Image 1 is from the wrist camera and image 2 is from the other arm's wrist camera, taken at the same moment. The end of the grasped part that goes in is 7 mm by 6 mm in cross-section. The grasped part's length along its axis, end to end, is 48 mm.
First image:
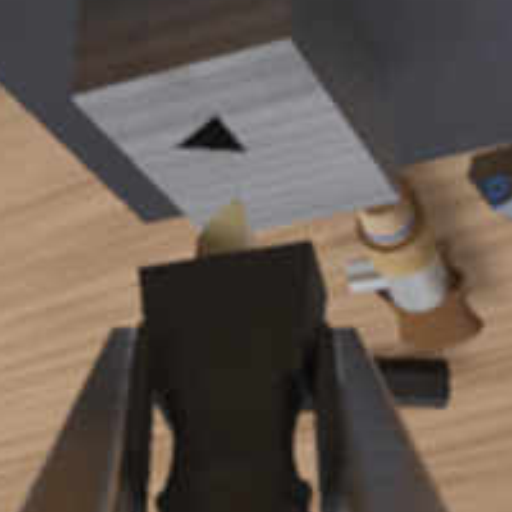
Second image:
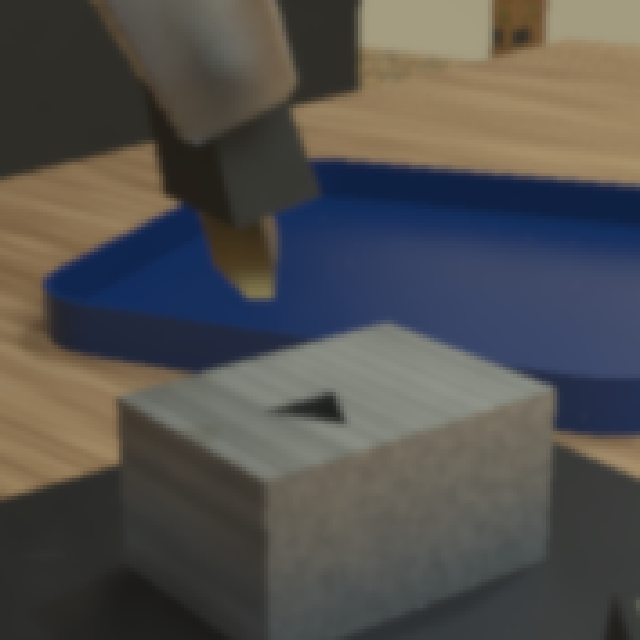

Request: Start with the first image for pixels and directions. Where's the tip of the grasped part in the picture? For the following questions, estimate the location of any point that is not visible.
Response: (233, 207)
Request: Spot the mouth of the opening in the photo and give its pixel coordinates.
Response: (212, 138)
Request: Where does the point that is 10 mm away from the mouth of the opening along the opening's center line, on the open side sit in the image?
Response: (211, 216)
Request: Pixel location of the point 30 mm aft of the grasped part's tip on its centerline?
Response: (233, 454)
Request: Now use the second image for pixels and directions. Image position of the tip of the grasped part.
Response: (265, 293)
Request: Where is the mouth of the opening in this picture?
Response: (314, 408)
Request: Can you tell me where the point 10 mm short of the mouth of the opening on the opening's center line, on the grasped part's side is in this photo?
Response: (314, 309)
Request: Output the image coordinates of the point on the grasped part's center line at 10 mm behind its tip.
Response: (238, 194)
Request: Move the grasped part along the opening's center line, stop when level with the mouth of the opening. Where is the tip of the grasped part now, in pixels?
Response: (267, 403)
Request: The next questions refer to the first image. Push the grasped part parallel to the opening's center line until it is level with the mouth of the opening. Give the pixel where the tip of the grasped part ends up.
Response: (234, 118)
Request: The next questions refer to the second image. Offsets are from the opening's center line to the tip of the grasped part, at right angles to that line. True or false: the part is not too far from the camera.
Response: False
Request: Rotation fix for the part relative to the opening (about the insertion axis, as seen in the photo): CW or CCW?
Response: CCW
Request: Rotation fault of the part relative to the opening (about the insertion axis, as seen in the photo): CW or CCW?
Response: CW
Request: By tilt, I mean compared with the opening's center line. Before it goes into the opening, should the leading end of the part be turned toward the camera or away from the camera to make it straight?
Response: toward
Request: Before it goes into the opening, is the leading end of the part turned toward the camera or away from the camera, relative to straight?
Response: away
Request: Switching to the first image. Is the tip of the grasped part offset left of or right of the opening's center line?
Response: Right
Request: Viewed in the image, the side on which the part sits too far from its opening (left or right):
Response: Right
